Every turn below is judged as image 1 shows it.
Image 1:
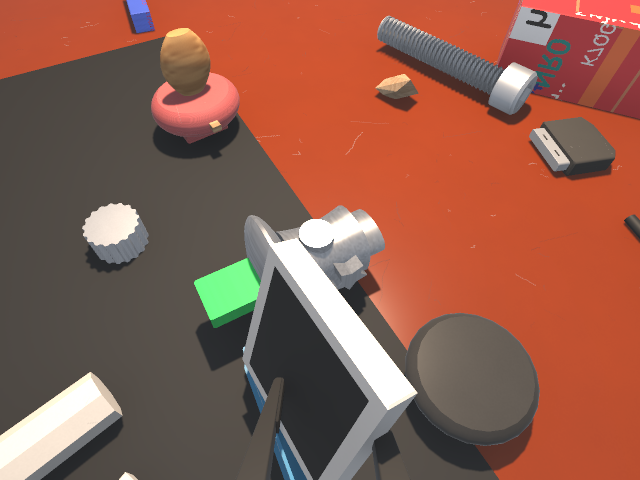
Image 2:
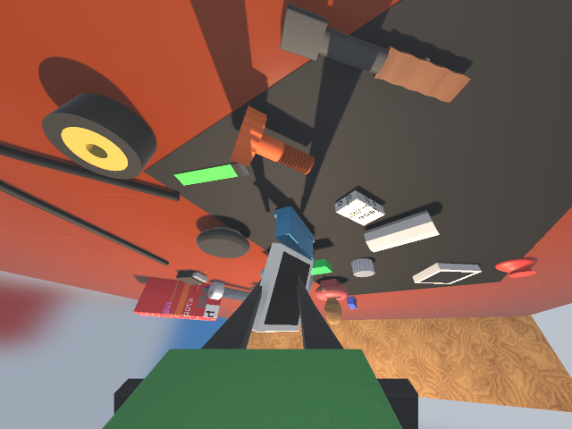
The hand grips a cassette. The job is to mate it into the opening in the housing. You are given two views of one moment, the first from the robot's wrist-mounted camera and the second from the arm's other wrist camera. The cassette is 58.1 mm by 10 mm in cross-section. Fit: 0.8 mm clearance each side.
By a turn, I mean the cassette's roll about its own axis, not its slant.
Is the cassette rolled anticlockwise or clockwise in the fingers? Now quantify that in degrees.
Anticlockwise, 34°
